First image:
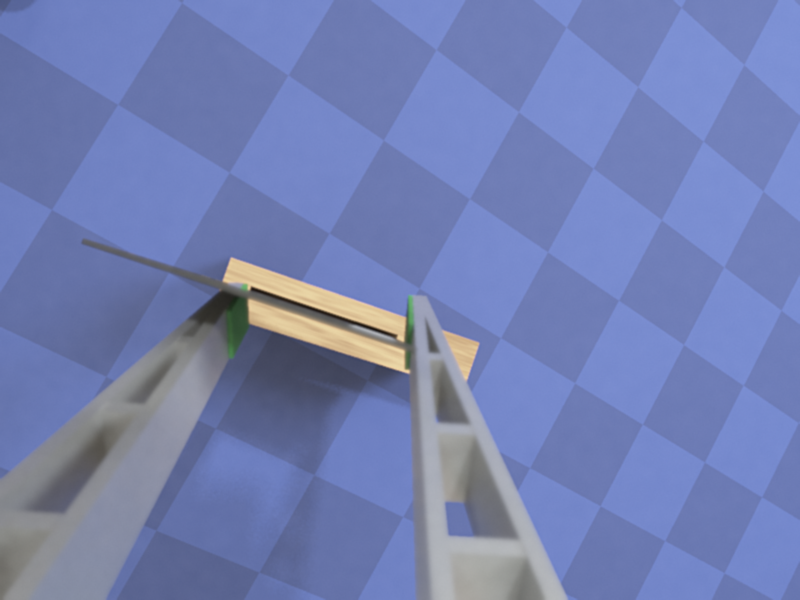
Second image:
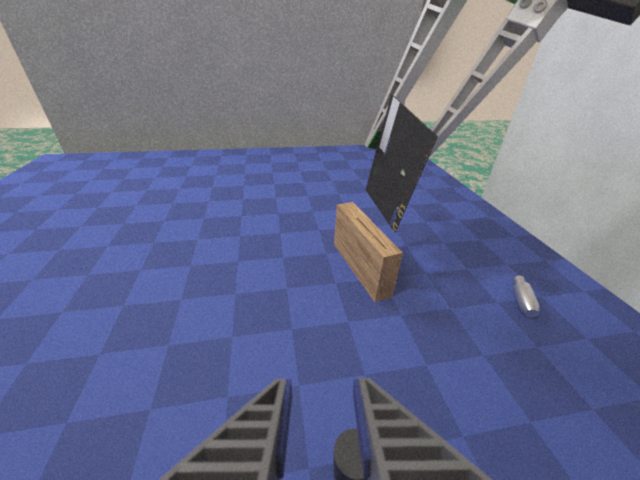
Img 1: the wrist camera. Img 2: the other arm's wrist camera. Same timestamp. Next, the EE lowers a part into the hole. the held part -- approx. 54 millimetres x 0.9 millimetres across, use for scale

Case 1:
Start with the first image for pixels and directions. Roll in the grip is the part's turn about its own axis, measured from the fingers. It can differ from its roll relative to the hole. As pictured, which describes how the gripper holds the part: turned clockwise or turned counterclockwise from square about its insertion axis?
It's held turned clockwise from square.
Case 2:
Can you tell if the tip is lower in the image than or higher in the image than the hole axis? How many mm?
higher, 3 mm
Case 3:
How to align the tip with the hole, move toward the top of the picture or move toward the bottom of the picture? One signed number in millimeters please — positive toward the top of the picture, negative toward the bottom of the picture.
-3
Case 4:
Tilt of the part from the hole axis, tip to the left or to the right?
right
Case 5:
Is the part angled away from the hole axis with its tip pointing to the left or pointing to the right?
right
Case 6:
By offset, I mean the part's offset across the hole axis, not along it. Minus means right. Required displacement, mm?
-8 mm
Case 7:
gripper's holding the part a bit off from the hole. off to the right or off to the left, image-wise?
to the left
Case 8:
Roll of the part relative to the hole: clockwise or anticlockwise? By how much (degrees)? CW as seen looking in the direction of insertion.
0 degrees
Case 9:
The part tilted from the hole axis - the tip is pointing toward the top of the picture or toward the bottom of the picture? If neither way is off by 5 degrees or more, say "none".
down
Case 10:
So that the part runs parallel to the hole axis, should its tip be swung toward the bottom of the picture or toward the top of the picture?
up
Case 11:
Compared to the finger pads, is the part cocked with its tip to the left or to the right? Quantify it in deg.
0 degrees
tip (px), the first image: (313, 312)
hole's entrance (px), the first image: (326, 314)
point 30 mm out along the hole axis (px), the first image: (341, 323)
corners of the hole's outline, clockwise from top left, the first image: (250, 285), (398, 334), (396, 341), (248, 292)
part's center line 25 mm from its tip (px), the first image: (302, 310)
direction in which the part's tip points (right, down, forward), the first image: [-0.04, 0.05, 1.00]
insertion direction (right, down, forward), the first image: [-0.27, -0.07, 0.96]
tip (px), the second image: (379, 210)
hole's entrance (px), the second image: (370, 232)
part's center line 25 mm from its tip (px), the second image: (387, 187)
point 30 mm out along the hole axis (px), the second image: (374, 204)
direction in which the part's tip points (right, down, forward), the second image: [-0.09, 0.64, 0.77]
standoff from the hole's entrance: 29 mm
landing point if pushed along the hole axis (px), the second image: (374, 237)
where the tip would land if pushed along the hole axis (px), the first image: (302, 305)
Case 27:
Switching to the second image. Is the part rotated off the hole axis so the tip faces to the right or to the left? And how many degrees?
left, 7 degrees
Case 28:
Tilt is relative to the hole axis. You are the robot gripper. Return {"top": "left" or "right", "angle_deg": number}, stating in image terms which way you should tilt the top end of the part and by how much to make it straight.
{"top": "left", "angle_deg": 7}
